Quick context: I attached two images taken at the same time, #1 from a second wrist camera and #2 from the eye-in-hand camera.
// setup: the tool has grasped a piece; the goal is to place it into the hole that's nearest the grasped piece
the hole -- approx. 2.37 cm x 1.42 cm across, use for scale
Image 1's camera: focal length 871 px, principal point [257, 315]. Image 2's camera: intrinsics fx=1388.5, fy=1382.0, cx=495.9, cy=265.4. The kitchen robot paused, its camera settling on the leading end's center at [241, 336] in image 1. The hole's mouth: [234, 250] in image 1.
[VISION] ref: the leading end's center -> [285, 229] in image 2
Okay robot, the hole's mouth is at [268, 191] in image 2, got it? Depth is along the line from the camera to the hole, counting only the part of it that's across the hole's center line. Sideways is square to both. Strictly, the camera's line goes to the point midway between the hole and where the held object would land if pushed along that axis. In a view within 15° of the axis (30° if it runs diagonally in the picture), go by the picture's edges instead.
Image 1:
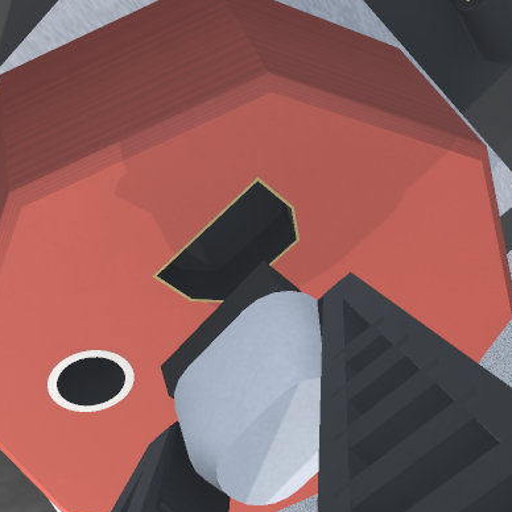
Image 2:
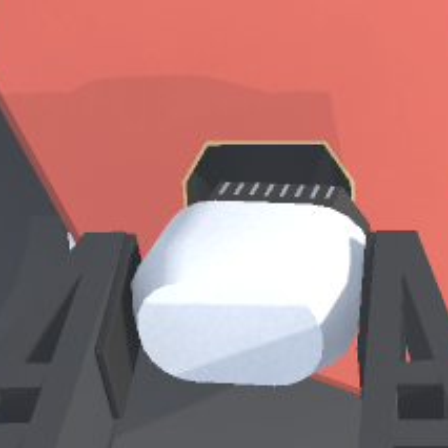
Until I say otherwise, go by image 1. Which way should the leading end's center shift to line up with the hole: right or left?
Right

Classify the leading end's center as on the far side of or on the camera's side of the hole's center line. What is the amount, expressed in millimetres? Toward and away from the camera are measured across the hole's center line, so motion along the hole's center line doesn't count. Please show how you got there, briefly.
Image 1: leading end at [241, 336], hole at [234, 250]
Image 2: leading end at [285, 229], hole at [268, 191]
Let g be the gap along the axis, d the offset away from image 1's camera, and s the offset to the right in image 1
s ≈ -3.9 mm
In image 1 it looks 12.8 mm out along the axis: 0.63 g + 0.78 d + 0.02 s = 12.8
In image 2 it looks 3.7 mm out along the axis: 0.33 g - 0.94 d - 0.03 s = 3.7
Solving: g = 17.5 mm, d = 2.3 mm
Answer: Far side, 2.3 mm

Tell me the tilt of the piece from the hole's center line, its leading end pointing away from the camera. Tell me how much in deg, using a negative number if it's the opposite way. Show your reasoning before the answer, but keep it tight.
If it were straight, the piece would be seen about 44° from end-on
It's seen about 34° from end-on
Its back end leans 44 - 34 = 10° towards the camera, so its leading end points away from the camera
Answer: 10
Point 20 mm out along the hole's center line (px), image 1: [265, 327]
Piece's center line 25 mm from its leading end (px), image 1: [285, 433]
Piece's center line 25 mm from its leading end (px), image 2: [235, 325]
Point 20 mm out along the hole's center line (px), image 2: [248, 237]
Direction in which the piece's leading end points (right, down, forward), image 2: [0.10, -0.47, 0.88]
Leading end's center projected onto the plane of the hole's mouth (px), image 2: [299, 190]
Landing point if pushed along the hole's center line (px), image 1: [217, 268]
